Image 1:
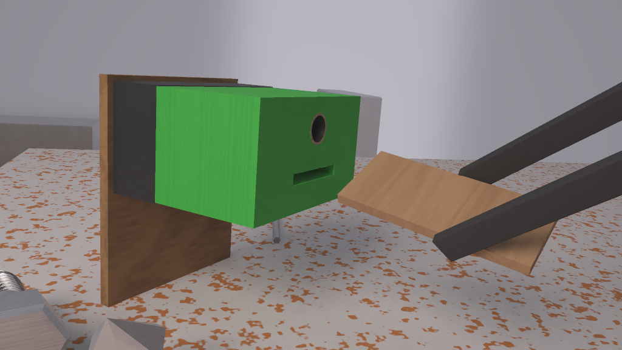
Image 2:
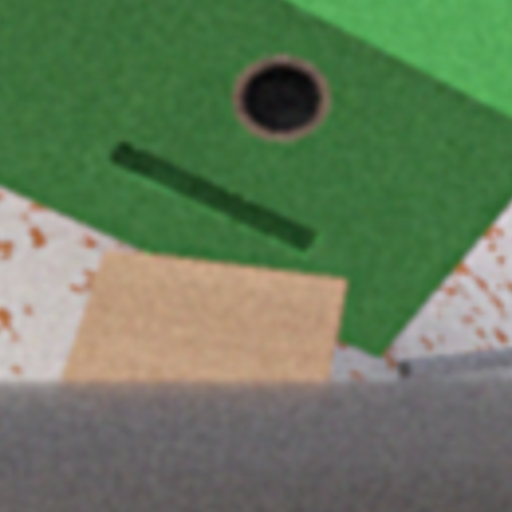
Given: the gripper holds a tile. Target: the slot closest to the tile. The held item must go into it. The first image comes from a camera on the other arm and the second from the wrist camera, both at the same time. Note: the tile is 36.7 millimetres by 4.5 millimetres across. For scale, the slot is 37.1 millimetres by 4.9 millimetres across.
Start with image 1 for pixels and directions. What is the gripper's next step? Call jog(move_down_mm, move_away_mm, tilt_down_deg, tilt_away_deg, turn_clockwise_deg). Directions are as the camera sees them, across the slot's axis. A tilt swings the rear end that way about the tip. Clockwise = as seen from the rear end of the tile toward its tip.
jog(3.3, -0.4, -8, 2, 27)
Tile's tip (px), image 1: (360, 175)
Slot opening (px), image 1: (315, 174)
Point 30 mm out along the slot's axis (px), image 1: (373, 185)
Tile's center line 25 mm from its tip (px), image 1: (410, 192)
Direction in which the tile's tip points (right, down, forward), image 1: [-0.80, -0.29, 0.52]
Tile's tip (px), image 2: (223, 275)
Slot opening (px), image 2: (215, 199)
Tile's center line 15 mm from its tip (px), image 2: (205, 345)
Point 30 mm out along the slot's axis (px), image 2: (203, 317)
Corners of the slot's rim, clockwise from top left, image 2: (119, 140), (320, 235), (305, 255), (106, 162)
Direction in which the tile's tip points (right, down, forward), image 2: [0.20, -0.75, 0.63]
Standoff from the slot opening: 23 mm
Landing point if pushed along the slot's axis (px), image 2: (230, 188)
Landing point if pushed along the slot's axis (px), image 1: (316, 167)
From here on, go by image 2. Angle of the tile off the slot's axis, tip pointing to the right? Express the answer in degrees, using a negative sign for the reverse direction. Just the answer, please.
+7
